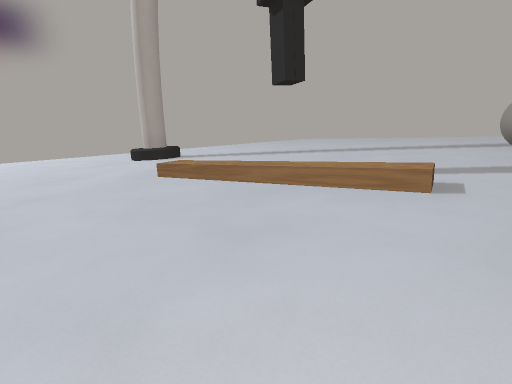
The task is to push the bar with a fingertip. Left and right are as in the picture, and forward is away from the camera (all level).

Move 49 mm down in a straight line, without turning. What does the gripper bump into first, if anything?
Nothing
